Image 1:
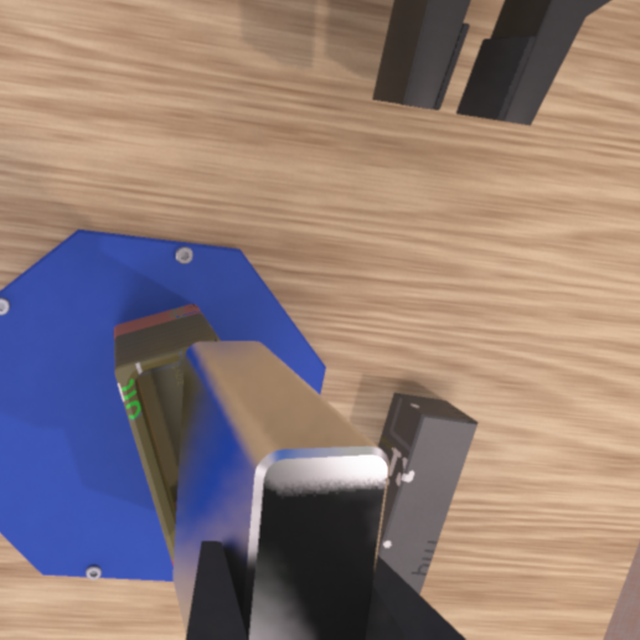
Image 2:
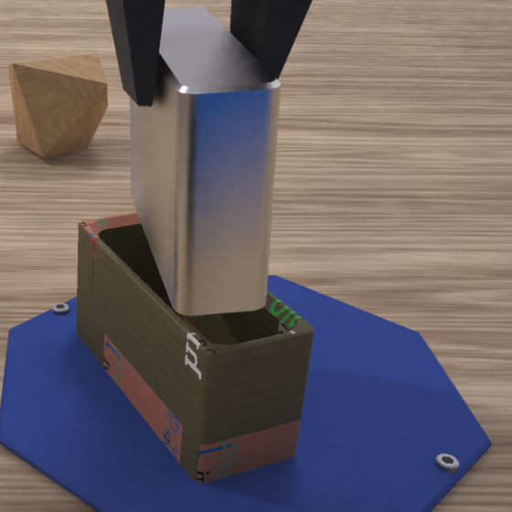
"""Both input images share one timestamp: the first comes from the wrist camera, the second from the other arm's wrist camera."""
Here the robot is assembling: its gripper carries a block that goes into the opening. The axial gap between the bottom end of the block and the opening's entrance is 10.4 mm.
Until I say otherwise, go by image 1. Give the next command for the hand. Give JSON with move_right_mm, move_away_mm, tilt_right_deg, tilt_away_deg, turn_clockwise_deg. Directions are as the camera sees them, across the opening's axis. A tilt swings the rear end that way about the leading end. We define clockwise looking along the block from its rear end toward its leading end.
{"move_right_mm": -4.2, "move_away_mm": 8.0, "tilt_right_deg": -3, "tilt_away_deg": 0, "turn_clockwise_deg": -17}
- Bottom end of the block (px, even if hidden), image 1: (218, 468)
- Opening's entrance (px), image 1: (201, 477)
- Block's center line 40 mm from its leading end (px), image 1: (293, 625)
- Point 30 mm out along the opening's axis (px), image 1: (230, 573)
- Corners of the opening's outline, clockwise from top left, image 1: (130, 377), (210, 354), (264, 567), (193, 588)
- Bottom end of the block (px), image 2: (190, 245)
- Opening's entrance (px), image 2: (183, 269)
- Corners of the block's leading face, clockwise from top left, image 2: (132, 194), (198, 189), (264, 310), (179, 318)
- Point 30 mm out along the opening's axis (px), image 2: (193, 144)
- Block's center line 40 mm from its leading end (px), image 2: (194, 62)
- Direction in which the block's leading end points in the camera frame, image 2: [0.04, 0.89, 0.45]
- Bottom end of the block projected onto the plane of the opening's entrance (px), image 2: (187, 288)
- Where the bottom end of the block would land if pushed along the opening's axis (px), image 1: (208, 443)

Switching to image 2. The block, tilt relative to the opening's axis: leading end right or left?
Right

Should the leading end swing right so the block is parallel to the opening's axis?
No
